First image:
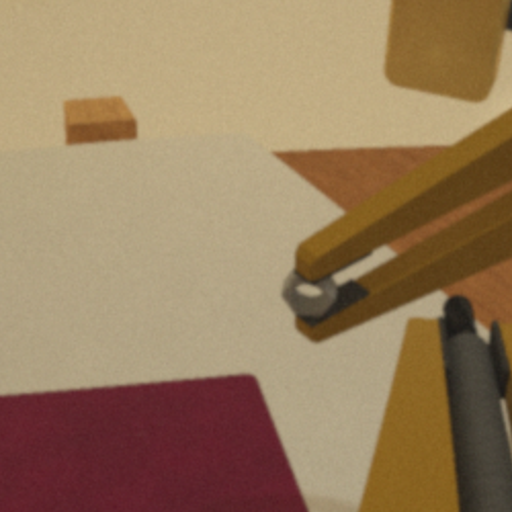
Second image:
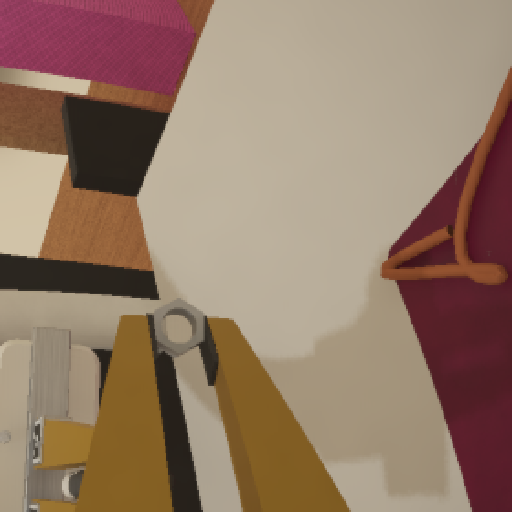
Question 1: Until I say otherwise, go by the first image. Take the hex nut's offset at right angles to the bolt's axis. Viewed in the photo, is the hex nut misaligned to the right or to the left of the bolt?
Left
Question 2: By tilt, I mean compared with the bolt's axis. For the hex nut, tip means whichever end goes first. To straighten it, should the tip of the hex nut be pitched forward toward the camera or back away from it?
The tip should be pitched forward toward the camera.
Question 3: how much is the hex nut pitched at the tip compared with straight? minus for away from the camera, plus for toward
-12°
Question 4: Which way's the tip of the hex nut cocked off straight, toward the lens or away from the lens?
Away
